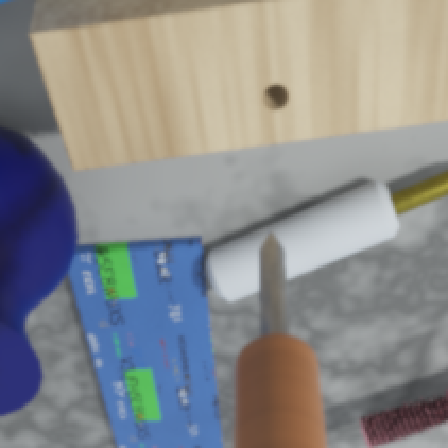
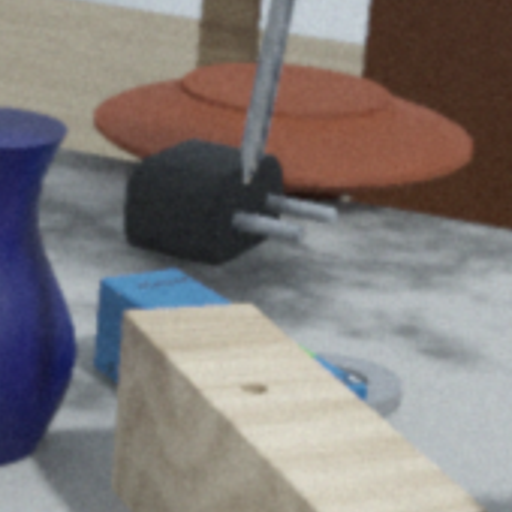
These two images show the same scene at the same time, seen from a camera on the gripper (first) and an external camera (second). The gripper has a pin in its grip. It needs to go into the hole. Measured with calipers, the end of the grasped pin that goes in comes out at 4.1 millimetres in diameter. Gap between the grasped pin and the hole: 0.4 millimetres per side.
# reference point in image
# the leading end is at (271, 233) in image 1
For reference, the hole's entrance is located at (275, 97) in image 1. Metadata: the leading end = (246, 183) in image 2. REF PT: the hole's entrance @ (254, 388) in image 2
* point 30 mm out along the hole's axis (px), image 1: (291, 196)
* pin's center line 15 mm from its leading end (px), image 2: (263, 95)
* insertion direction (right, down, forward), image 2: [-0.07, 0.97, 0.24]
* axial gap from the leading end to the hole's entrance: 34.9 mm
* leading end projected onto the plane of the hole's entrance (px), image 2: (230, 381)
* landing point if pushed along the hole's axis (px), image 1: (255, 115)
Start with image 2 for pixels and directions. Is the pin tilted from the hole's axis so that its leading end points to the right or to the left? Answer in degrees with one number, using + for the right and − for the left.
-7
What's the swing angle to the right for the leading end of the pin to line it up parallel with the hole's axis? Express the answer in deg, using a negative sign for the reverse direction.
7
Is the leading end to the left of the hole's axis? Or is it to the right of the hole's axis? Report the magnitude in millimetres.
4.2 mm left
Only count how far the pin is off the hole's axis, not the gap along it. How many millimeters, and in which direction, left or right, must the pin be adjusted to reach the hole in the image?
4.2 mm, right
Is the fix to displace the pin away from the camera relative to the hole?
No
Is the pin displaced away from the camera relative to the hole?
Yes
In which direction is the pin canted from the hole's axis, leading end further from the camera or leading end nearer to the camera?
nearer
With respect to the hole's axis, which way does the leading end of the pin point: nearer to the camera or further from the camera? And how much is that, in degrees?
6° nearer
